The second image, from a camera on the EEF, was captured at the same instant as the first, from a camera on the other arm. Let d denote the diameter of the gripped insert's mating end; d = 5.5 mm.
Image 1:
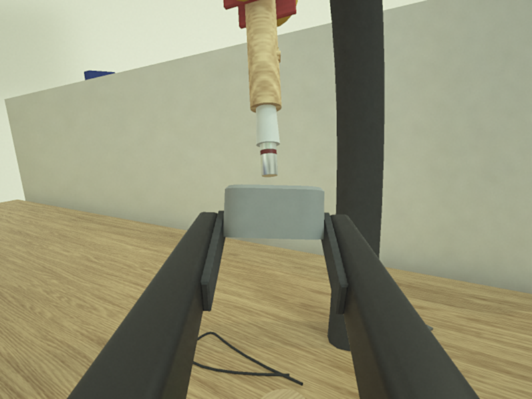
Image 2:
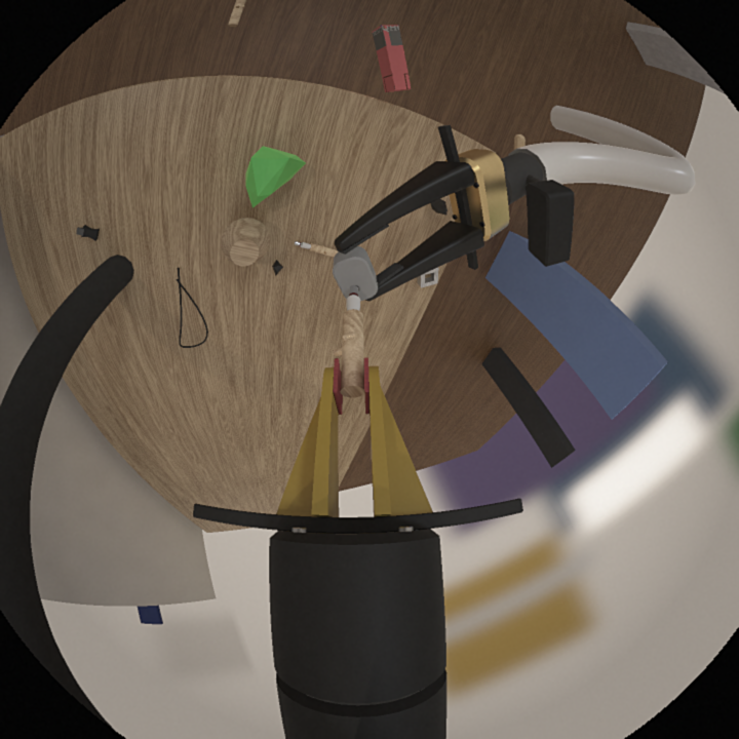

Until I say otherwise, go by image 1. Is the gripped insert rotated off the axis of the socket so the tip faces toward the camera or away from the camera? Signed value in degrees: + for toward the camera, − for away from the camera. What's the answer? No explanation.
4
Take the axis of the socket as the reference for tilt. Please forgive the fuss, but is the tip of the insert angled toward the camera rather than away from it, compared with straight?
Yes
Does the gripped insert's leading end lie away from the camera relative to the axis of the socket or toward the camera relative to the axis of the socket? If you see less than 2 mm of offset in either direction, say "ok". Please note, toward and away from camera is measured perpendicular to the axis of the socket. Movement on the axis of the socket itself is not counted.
ok
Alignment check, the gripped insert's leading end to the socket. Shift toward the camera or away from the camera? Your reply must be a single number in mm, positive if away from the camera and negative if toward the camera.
1.1
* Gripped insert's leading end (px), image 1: x=269, y=175
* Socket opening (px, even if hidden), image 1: x=258, y=188
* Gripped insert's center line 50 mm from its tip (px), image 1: x=261, y=34
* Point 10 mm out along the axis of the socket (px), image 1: x=259, y=158
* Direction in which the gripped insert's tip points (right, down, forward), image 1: [0.05, 0.99, -0.12]
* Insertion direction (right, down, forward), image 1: [-0.03, 1.00, -0.06]
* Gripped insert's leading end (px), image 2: x=353, y=288
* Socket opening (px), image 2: x=354, y=289
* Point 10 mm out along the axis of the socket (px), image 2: x=354, y=299
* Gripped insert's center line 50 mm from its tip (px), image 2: x=352, y=356
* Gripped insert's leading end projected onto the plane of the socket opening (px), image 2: x=353, y=284
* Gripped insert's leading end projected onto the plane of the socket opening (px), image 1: x=269, y=188
